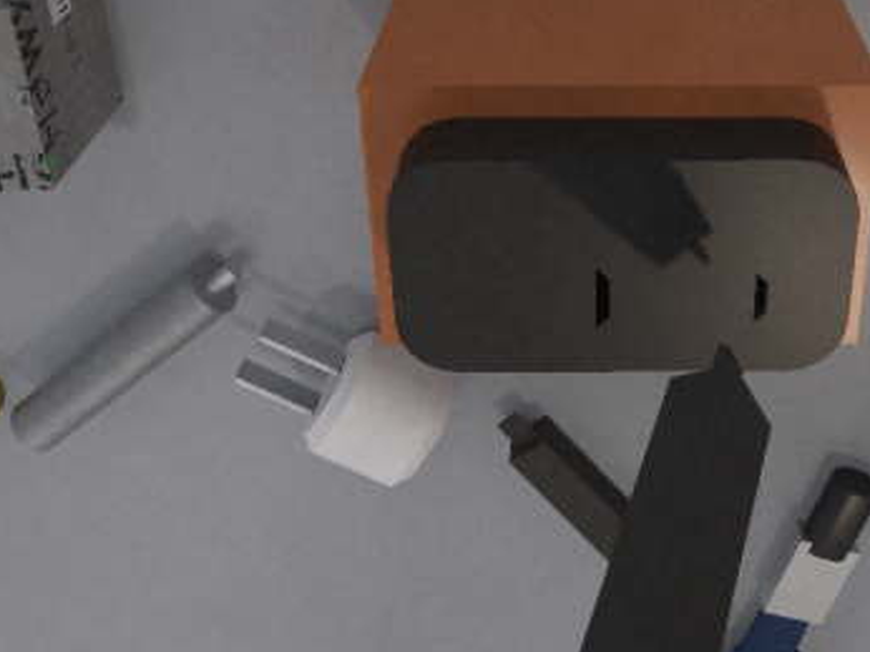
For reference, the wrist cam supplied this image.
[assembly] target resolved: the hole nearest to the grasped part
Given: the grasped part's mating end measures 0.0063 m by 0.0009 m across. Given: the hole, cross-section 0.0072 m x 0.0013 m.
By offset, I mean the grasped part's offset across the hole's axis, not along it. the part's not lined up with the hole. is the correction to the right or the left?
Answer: to the right

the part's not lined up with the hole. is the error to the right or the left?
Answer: to the left

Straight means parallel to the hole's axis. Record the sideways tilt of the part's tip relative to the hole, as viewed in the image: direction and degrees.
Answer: Right, 18°

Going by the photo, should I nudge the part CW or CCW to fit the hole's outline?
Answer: Nudge it 28° CW.

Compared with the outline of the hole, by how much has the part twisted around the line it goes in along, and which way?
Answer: Anticlockwise, 28°.

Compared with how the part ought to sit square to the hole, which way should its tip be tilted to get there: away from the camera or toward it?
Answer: Away from the camera

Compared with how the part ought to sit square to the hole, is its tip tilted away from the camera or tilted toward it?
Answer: Toward it

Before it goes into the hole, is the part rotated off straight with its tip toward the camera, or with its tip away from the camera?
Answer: It's rotated with its tip toward the camera.
